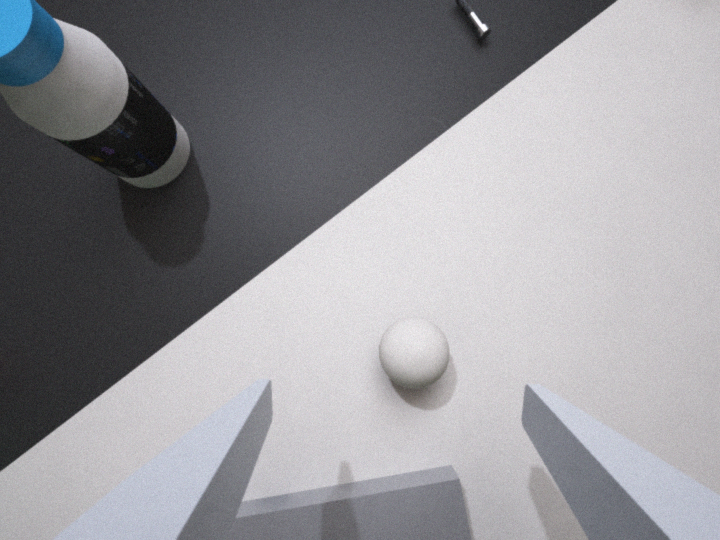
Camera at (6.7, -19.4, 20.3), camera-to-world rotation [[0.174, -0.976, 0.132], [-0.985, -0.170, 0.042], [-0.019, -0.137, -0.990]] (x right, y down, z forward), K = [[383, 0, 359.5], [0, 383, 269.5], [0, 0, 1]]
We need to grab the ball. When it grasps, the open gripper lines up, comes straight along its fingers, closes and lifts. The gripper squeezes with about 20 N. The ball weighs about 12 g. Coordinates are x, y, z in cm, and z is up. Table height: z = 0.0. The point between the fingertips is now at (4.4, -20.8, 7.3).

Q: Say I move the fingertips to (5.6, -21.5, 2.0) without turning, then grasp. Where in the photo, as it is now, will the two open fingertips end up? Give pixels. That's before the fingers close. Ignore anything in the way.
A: (319, 353) and (495, 356)

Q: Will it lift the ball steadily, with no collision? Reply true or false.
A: true
